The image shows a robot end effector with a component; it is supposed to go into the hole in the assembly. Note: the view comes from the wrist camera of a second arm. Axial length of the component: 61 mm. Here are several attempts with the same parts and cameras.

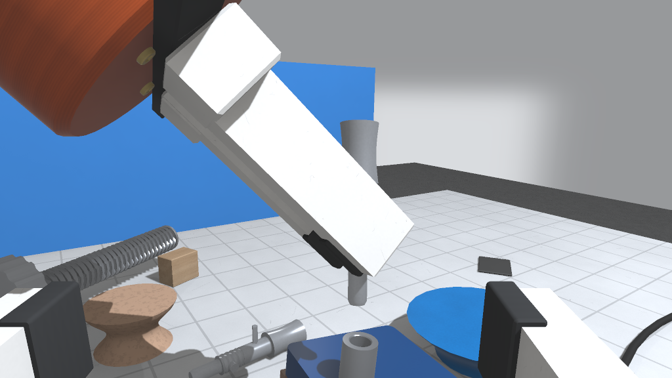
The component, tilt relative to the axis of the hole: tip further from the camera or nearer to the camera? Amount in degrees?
10 degrees nearer
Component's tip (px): x=357, y=304
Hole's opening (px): x=360, y=340
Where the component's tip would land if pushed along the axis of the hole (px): x=353, y=337
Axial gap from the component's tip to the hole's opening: 12 mm

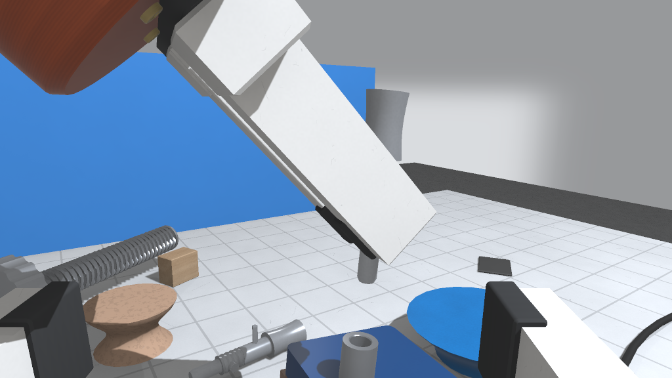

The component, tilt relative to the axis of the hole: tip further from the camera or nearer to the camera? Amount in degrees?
0 degrees
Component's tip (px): x=366, y=280
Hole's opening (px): x=360, y=340
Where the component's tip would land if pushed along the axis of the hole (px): x=359, y=340
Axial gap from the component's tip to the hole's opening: 21 mm

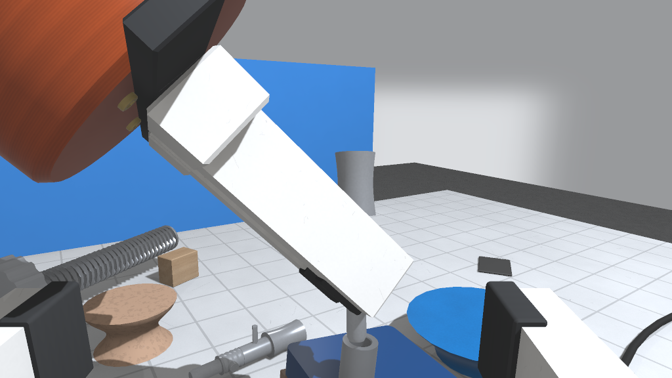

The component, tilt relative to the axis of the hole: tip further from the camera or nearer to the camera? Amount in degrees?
10 degrees nearer
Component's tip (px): x=356, y=339
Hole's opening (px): x=360, y=340
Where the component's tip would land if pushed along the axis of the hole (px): x=355, y=347
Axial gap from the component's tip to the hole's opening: 3 mm

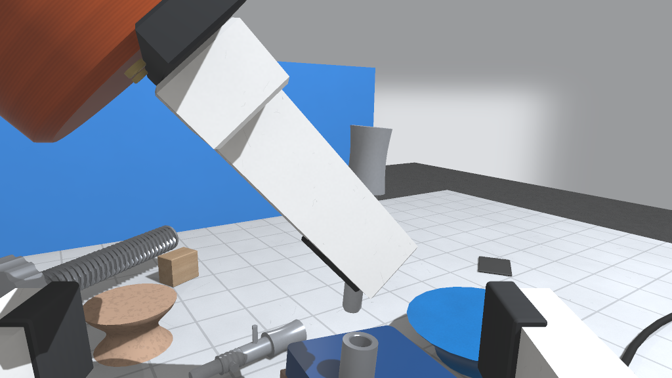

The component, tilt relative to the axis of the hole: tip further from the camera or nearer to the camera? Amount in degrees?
0 degrees
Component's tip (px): x=351, y=309
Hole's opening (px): x=360, y=340
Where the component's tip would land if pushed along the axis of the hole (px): x=348, y=337
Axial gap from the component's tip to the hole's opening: 10 mm

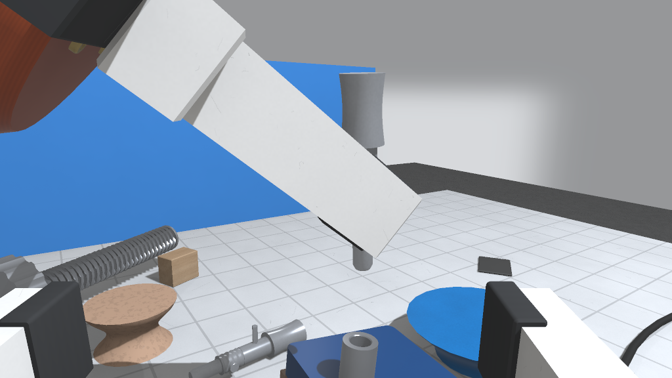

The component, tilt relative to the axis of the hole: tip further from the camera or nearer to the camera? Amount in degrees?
8 degrees further
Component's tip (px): x=362, y=267
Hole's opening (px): x=360, y=340
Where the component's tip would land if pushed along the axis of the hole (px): x=354, y=341
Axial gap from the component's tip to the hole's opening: 26 mm

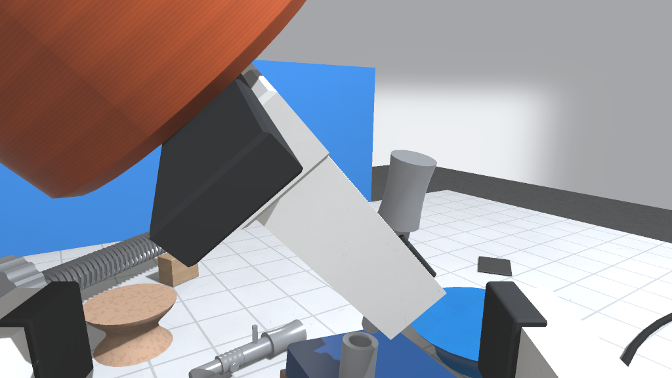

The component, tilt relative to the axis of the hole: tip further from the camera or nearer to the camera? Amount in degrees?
12 degrees further
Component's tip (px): x=370, y=328
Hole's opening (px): x=360, y=340
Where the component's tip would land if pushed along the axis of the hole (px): x=368, y=341
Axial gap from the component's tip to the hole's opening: 5 mm

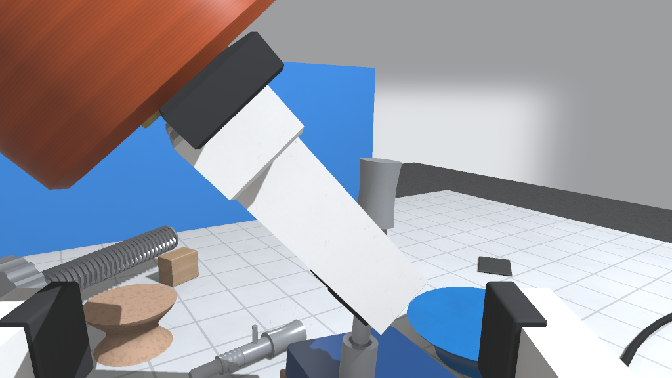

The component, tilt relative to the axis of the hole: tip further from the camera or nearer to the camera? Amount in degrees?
0 degrees
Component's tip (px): x=360, y=340
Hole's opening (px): x=360, y=340
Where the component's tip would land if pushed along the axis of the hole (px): x=360, y=340
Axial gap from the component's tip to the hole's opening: 0 mm

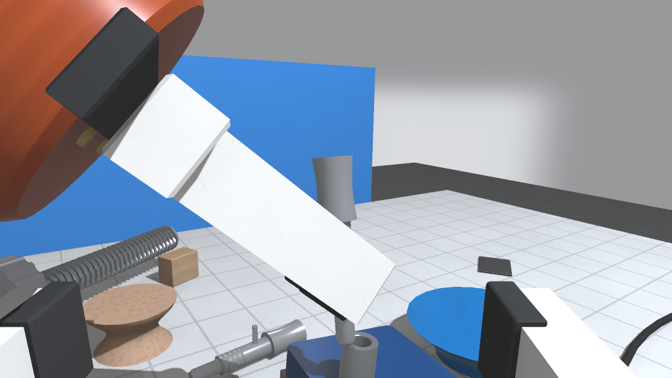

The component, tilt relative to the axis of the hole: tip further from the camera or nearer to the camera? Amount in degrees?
5 degrees nearer
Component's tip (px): x=346, y=341
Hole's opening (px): x=360, y=340
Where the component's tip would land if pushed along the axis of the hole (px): x=345, y=343
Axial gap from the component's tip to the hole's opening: 1 mm
